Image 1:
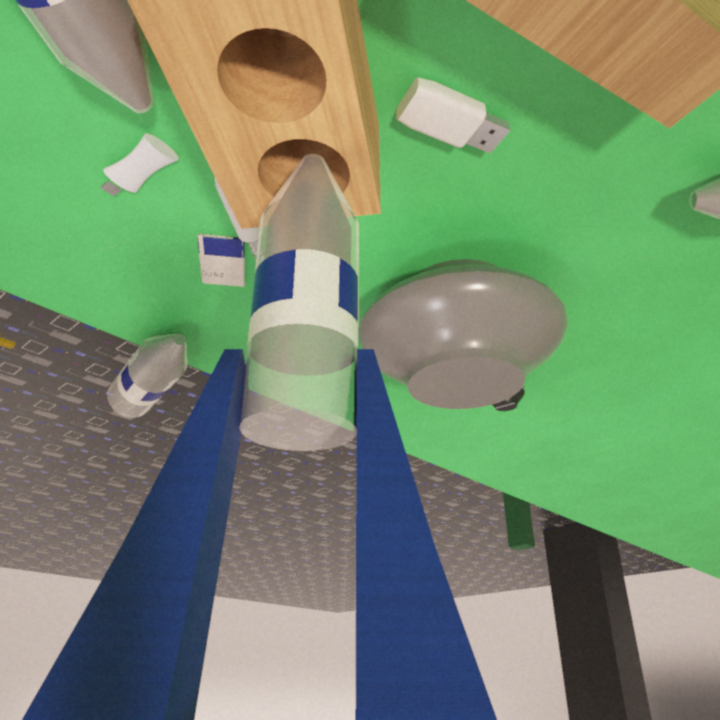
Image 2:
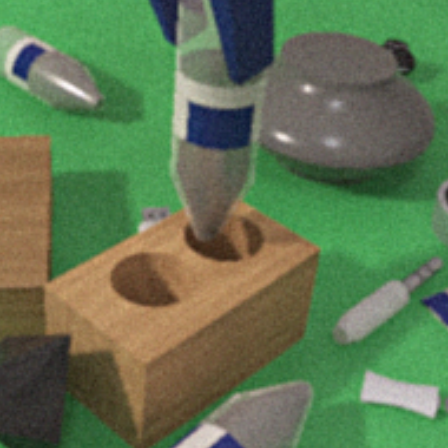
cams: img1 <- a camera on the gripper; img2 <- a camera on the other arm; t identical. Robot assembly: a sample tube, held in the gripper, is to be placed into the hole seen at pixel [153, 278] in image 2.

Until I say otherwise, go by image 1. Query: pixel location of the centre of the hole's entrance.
(272, 79)
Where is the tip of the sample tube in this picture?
(313, 162)
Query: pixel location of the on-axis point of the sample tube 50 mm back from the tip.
(305, 303)
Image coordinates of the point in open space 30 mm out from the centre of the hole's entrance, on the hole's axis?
(264, 162)
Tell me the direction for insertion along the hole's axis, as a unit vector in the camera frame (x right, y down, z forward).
[0.00, -0.88, 0.48]
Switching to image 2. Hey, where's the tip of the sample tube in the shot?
(205, 236)
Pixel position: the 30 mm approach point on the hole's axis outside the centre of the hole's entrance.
(155, 202)
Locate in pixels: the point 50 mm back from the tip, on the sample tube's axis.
(218, 108)
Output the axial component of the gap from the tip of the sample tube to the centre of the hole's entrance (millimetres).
0.2 mm
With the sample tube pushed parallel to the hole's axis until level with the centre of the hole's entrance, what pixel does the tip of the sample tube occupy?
(205, 236)
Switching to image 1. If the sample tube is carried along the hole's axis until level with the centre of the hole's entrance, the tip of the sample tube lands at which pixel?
(313, 161)
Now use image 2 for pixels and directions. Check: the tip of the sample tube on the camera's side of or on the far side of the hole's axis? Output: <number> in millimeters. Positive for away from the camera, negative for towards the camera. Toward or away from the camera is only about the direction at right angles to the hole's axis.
24.5
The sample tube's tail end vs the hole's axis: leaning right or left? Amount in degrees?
Right, 1.4 degrees
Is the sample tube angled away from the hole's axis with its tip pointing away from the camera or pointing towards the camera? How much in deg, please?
Towards, 0.6 degrees
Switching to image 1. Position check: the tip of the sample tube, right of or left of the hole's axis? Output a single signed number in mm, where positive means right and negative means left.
12.9
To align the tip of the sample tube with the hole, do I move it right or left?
Left
